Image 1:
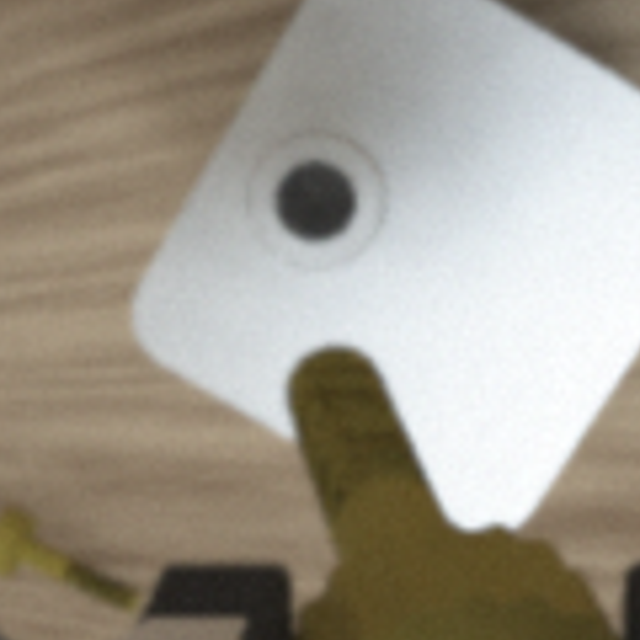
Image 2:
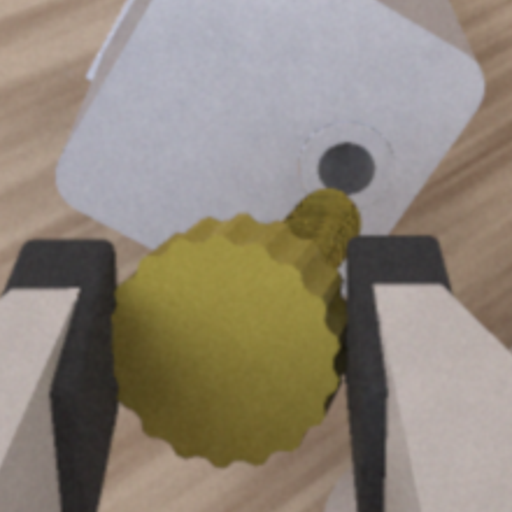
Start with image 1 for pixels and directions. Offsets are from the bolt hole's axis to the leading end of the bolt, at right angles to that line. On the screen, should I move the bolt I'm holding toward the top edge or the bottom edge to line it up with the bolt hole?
top

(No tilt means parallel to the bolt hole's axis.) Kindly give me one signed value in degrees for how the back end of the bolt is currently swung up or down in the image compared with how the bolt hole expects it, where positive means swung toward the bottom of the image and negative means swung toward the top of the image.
+11.7°

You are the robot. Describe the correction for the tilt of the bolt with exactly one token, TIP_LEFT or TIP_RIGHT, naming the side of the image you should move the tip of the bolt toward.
TIP_RIGHT

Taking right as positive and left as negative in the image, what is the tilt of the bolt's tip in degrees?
-13.5°

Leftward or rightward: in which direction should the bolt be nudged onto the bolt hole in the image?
Leftward

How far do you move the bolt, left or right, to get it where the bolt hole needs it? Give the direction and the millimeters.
5.1 mm left
